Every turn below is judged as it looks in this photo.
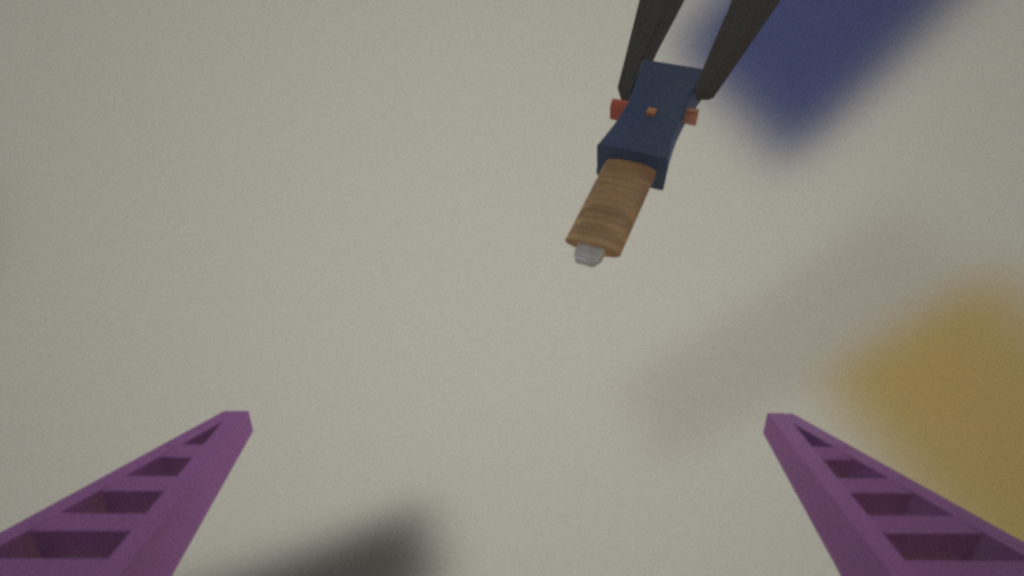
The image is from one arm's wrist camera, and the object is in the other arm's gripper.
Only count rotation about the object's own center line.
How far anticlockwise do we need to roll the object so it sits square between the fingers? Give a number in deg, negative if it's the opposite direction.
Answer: 15
